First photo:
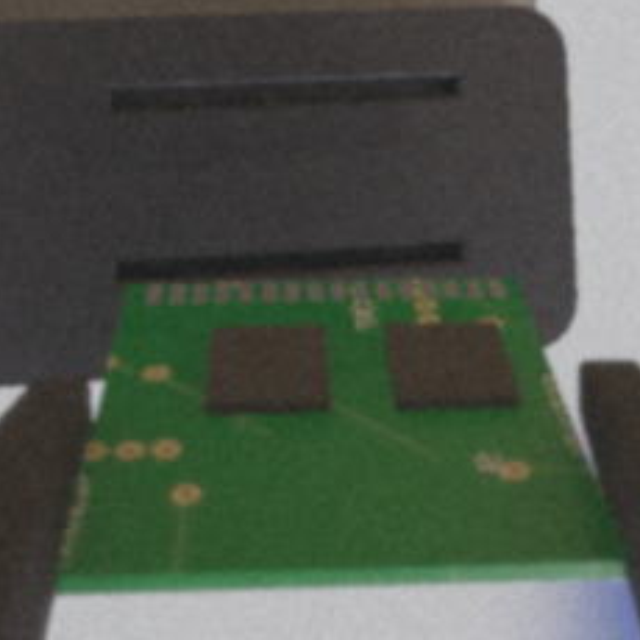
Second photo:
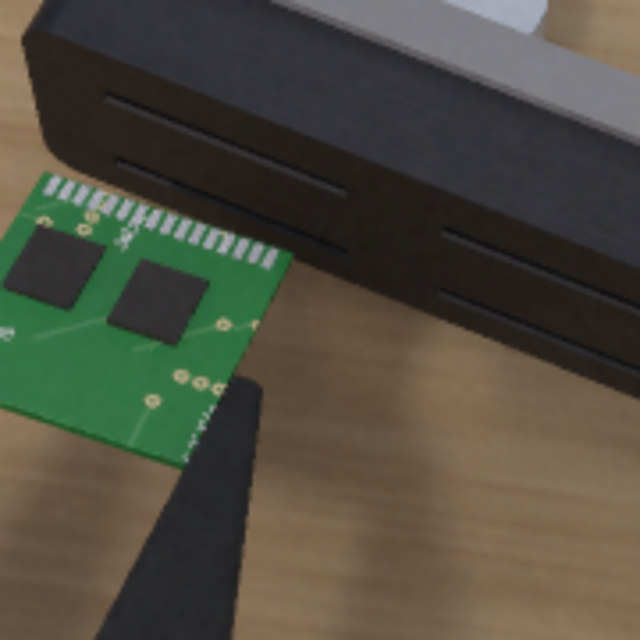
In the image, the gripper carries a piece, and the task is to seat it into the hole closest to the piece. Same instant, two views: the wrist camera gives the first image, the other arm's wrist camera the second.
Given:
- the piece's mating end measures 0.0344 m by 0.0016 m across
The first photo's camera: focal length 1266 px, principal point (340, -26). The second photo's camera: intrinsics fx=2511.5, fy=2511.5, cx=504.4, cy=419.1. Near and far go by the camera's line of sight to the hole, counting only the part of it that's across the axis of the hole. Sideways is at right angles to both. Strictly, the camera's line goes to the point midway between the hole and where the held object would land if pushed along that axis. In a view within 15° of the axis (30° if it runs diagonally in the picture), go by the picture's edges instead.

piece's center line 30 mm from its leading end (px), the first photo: (338, 496)
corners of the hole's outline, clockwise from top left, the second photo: (104, 91), (343, 187), (343, 194), (106, 99)
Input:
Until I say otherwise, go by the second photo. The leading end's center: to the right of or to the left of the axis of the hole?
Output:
left
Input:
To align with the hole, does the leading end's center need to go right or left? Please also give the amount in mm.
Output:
right, 1.6 mm
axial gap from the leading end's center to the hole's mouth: 13.0 mm
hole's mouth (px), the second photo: (223, 142)
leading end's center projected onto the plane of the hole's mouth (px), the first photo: (308, 263)
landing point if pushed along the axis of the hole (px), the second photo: (212, 137)
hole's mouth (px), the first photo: (292, 261)
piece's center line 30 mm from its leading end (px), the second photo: (77, 376)
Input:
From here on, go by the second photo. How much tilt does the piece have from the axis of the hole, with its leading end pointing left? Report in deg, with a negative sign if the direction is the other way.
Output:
0
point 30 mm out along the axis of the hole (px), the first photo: (328, 328)
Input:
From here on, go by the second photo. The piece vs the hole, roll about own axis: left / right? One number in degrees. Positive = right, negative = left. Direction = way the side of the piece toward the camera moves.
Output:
+1
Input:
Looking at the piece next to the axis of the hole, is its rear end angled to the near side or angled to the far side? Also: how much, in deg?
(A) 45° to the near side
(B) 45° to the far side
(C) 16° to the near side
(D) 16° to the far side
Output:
C
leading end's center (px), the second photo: (168, 215)
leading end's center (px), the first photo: (323, 288)
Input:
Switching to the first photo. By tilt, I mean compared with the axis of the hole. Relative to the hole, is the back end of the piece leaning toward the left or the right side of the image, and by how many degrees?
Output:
Toward the left side, 4 degrees
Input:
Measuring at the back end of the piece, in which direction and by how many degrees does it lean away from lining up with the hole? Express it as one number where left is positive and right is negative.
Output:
+4°
